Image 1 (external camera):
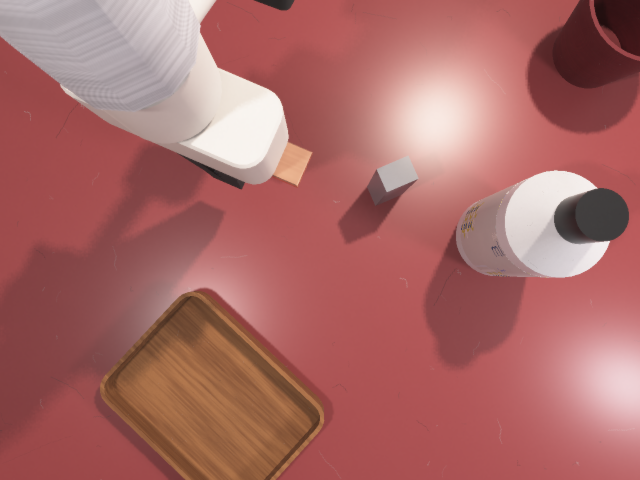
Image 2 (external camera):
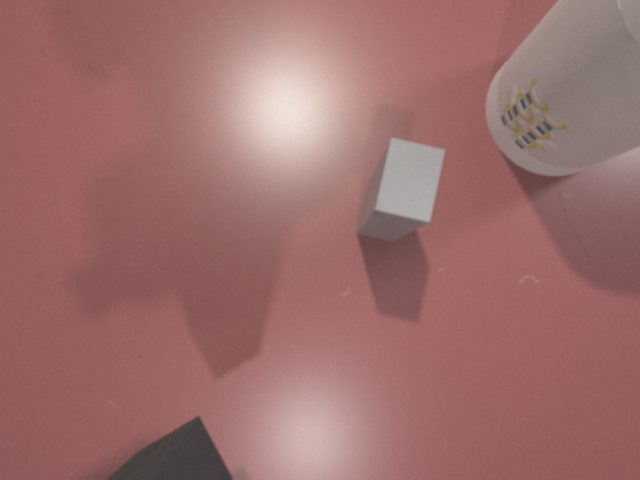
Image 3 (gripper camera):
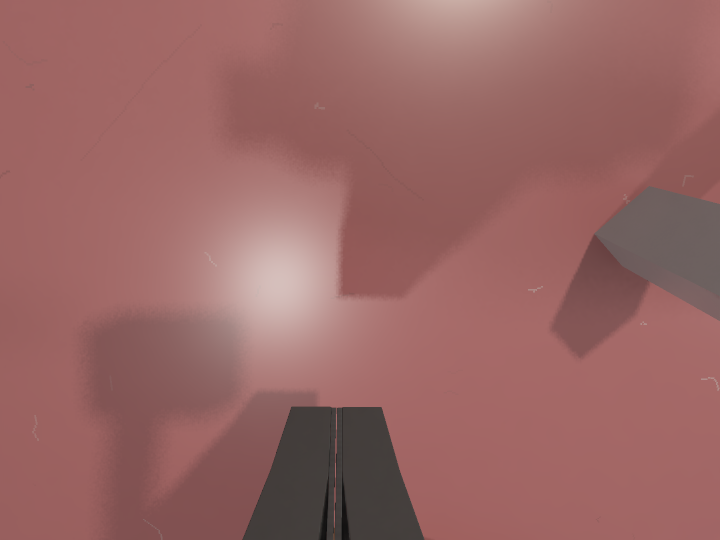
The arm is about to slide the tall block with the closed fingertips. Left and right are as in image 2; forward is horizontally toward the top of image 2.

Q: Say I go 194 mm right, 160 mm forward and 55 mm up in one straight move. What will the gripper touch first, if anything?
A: The bottle
